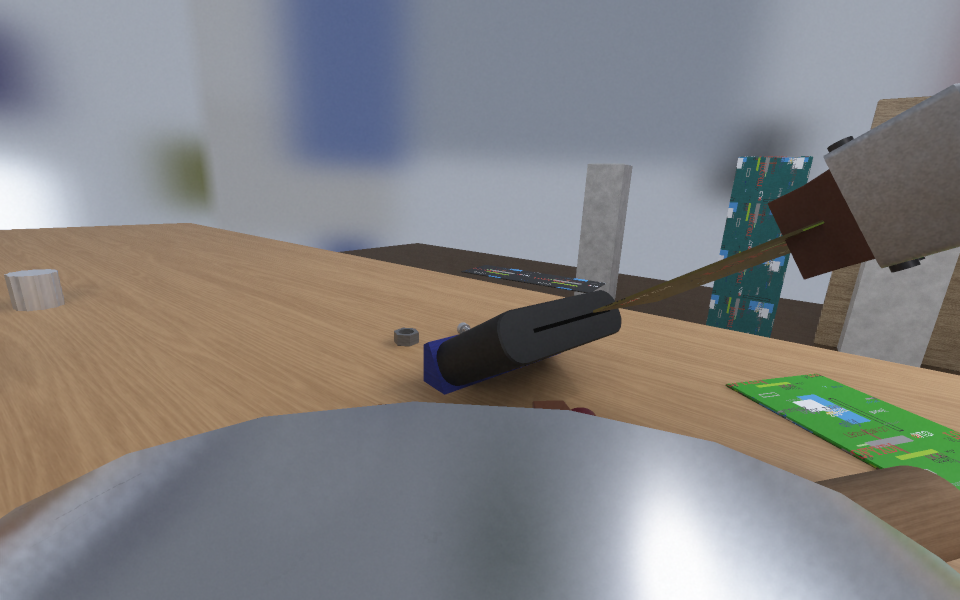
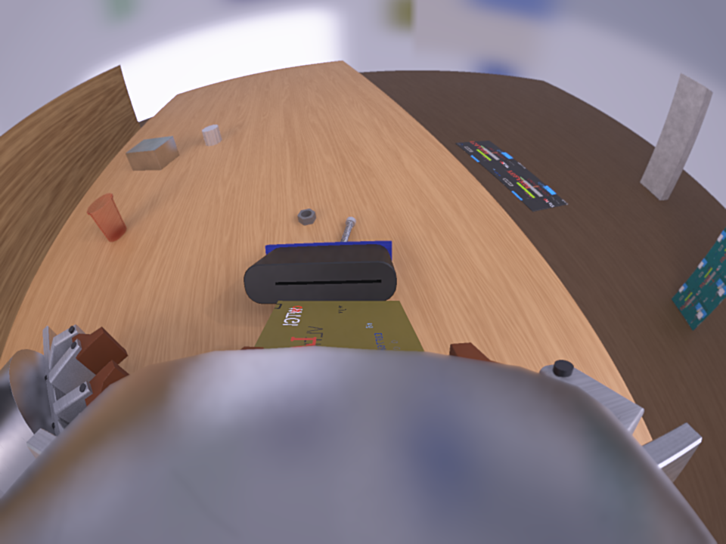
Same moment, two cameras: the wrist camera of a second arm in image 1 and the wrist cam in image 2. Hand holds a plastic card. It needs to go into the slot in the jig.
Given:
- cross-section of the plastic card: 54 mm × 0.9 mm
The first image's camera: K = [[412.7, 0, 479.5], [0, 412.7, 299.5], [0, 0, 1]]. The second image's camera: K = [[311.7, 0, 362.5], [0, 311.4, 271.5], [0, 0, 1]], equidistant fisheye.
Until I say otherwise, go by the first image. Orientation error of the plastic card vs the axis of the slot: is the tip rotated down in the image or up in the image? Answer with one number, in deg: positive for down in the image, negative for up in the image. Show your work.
Tip at (628, 305)
50 mm back along its center line: (762, 255)
If it were straight, that would be at (759, 256)
The difference has a component of 0.2 px up in the image
At about 3.13 px/mm, that's 0.2 / 3.13 = 0.1 mm
Its rear end leans asin(0.1 / 50) = 0° that way
So: 0
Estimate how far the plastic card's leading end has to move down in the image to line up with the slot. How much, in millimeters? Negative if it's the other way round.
-2.6
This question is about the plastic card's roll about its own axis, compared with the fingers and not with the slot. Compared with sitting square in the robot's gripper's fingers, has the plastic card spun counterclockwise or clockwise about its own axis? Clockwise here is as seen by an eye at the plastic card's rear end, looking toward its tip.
Clockwise
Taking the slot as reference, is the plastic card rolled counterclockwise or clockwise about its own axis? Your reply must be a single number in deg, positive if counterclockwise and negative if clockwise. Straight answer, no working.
-3
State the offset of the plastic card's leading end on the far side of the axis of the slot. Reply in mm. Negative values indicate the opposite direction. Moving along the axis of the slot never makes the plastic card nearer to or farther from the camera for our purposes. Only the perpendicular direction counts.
7.4
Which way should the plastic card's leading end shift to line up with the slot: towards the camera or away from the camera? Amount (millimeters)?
Towards, 7.4 mm
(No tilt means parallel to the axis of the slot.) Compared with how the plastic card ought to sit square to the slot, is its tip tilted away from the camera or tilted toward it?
Toward it
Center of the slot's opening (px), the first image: (575, 319)
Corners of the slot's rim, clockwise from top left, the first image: (534, 328), (608, 307), (609, 311), (535, 332)
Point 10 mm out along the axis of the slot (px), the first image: (593, 312)
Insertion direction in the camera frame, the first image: [-0.58, 0.33, 0.75]
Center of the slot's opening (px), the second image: (327, 282)
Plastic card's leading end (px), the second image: (338, 301)
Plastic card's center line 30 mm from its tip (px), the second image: (338, 332)
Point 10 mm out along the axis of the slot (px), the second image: (324, 288)
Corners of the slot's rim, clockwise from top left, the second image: (276, 282), (380, 279), (380, 282), (276, 285)
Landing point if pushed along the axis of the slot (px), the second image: (342, 286)
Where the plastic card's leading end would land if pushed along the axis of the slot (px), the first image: (587, 320)
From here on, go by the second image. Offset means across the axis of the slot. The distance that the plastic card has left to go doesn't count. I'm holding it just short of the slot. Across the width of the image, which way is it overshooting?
To the right.
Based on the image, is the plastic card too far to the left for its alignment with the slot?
No
